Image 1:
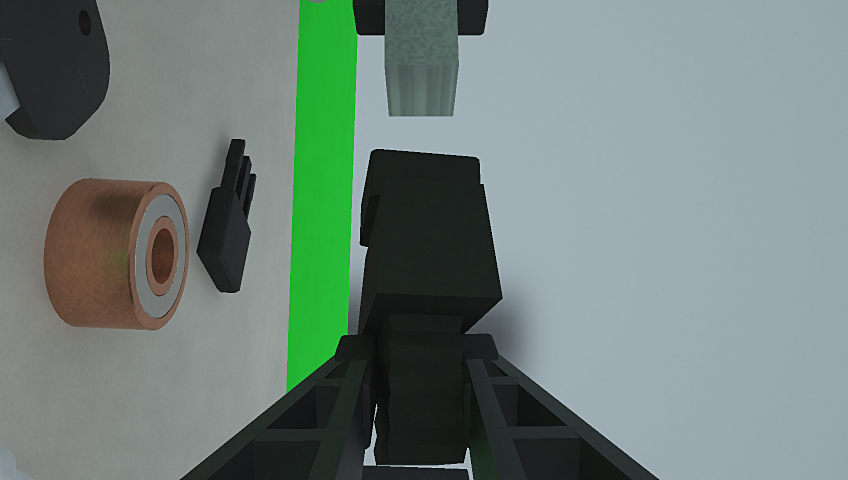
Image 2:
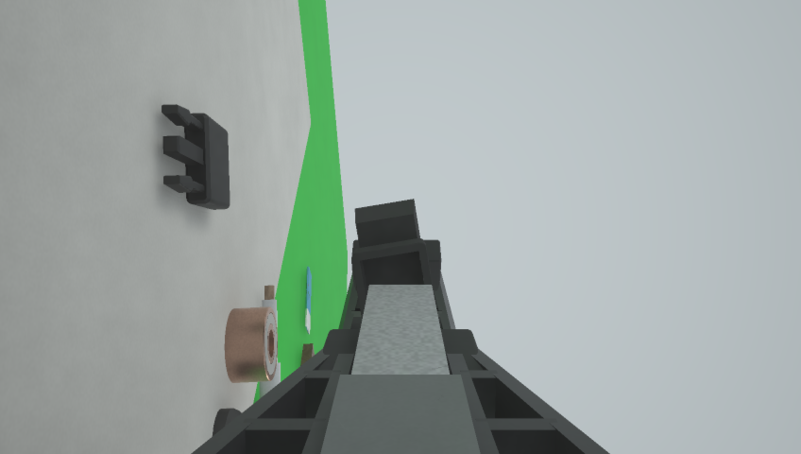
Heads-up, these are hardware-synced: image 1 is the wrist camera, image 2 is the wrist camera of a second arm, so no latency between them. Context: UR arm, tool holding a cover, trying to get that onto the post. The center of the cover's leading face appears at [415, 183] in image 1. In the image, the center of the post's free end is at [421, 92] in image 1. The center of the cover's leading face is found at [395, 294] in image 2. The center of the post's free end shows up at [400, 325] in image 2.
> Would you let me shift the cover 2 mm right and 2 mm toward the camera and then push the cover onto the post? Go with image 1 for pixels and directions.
Not yet. Swing the cover's back end 4° away from the camera, pivoting on its leading end. Roll it 9° counterclockwise, as seen from its back end. Then make that move, and guide it straight on.

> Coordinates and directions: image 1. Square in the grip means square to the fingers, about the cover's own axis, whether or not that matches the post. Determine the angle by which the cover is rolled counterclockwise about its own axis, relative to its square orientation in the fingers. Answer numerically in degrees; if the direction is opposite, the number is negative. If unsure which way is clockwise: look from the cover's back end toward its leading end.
-9

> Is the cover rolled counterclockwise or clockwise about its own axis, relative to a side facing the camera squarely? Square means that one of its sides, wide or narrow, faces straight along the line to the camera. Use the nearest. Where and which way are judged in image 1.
clockwise

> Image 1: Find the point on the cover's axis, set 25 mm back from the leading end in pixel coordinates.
[416, 281]

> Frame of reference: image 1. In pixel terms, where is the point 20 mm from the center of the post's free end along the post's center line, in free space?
[422, 165]

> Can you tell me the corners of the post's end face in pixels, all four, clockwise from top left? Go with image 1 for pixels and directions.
[384, 65], [458, 65], [453, 116], [388, 116]

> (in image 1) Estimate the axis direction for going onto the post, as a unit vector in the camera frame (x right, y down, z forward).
[-0.01, -0.95, 0.30]

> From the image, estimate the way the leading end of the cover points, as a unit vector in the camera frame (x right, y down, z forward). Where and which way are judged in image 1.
[-0.01, -0.93, 0.37]

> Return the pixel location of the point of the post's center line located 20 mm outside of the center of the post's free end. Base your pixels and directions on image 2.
[400, 304]

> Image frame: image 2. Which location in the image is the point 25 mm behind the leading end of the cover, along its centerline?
[396, 279]

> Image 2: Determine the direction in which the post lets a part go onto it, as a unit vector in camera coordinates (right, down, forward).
[0.00, 0.17, -0.99]

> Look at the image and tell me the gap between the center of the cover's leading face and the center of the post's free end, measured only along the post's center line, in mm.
24

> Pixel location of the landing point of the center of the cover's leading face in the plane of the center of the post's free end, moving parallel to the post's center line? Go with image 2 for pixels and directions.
[395, 319]

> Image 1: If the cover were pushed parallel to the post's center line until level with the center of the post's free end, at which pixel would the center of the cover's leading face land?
[415, 97]

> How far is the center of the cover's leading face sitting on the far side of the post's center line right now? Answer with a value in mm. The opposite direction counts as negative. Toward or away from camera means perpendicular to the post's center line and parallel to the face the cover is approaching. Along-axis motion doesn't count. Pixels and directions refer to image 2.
-2

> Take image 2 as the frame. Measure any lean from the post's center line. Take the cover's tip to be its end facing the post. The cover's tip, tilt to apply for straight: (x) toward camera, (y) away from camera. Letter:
y

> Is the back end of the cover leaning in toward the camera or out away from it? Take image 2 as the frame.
away
